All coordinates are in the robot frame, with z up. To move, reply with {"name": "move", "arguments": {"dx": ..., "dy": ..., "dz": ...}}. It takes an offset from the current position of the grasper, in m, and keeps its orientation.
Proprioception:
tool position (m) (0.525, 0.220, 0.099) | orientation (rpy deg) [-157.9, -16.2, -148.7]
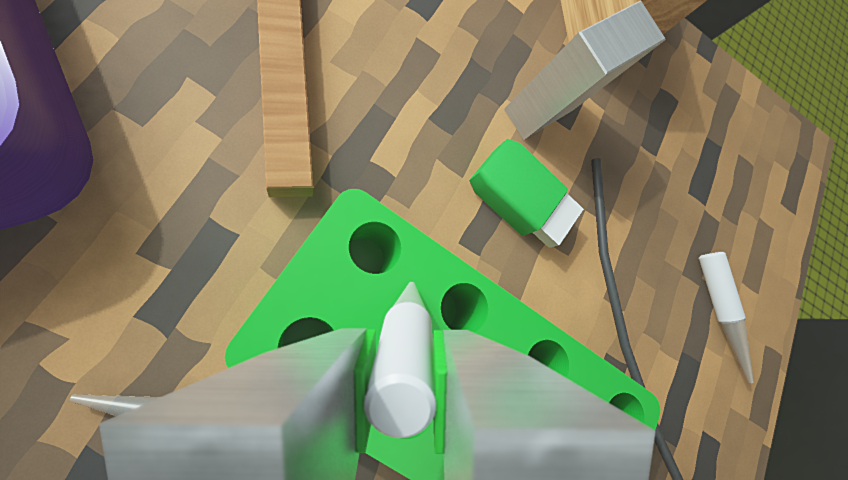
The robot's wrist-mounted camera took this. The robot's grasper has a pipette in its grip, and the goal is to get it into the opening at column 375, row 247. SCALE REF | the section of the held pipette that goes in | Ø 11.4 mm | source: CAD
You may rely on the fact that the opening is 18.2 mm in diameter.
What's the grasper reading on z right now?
0.099 m
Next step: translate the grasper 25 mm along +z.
{"name": "move", "arguments": {"dx": 0.000, "dy": 0.000, "dz": 0.025}}
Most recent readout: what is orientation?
[-157.9, -16.2, -148.7]
